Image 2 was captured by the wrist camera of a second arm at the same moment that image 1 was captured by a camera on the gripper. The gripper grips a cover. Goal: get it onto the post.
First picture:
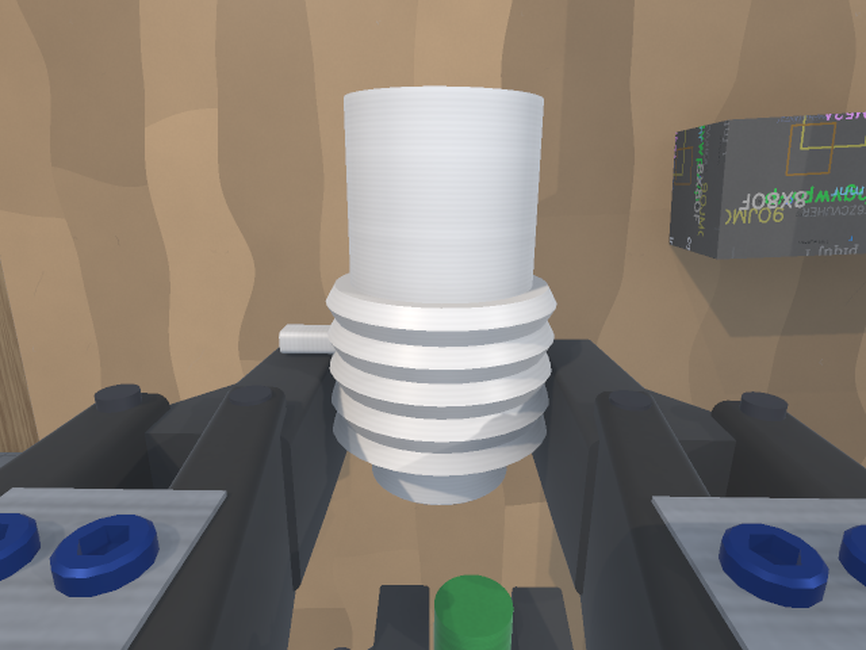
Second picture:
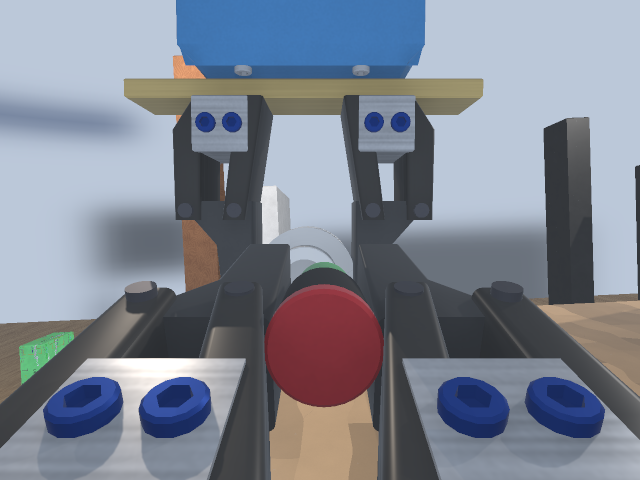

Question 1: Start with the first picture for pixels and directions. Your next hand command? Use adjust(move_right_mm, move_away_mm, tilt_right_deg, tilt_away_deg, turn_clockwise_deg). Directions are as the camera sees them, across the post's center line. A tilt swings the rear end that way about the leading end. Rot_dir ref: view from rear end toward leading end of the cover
adjust(6.4, -2.1, 0, 0, 0)
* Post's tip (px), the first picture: (473, 603)
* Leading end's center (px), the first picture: (439, 465)
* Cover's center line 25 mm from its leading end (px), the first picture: (440, 320)
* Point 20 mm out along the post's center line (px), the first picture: (477, 506)
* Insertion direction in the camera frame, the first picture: [-0.01, 0.96, 0.29]
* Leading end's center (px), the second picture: (304, 281)
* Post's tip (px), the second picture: (324, 288)
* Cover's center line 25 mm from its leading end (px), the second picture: (307, 270)
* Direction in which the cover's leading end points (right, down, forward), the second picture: [0.00, 0.05, -1.00]
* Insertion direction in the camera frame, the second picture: [0.00, 0.06, -1.00]
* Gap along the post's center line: 26 mm
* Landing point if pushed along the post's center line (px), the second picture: (299, 297)
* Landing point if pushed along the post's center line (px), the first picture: (437, 592)

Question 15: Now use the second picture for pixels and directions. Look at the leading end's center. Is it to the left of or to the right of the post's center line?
Left

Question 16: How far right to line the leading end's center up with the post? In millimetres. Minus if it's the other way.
6

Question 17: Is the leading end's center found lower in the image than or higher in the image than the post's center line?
Lower

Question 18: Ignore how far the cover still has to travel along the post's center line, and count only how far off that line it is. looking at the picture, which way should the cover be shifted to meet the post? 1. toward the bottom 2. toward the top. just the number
2
